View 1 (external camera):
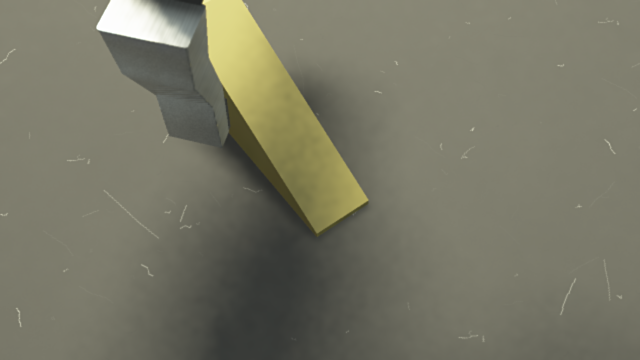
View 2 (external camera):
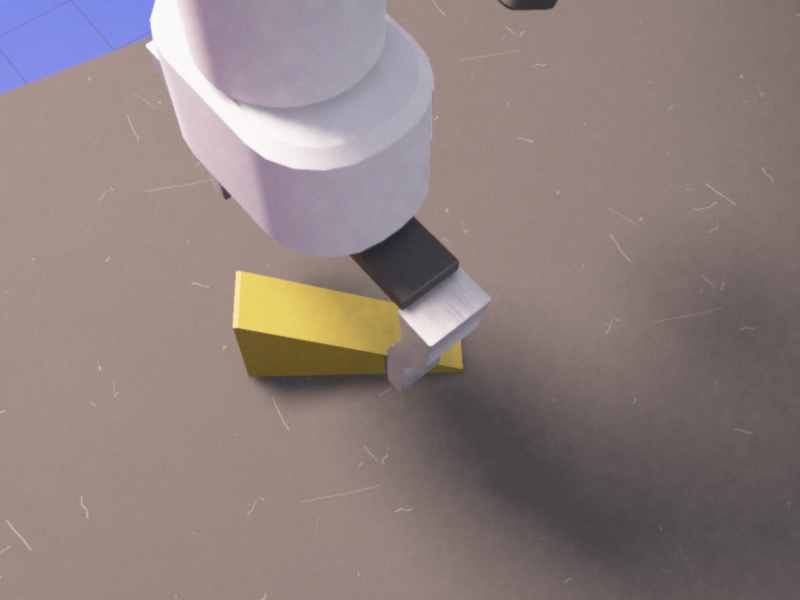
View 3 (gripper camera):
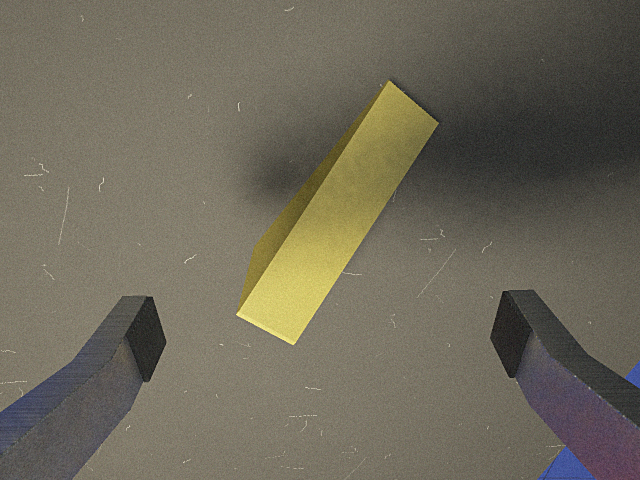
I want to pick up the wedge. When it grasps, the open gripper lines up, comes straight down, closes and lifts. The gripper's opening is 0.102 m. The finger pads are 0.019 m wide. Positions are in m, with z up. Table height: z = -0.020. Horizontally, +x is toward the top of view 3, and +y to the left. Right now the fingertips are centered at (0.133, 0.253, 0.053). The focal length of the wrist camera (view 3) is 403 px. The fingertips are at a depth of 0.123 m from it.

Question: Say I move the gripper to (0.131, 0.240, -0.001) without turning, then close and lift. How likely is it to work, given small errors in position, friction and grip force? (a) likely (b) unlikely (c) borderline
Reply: c

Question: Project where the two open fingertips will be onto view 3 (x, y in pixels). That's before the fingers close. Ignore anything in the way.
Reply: (233, 235) and (477, 230)
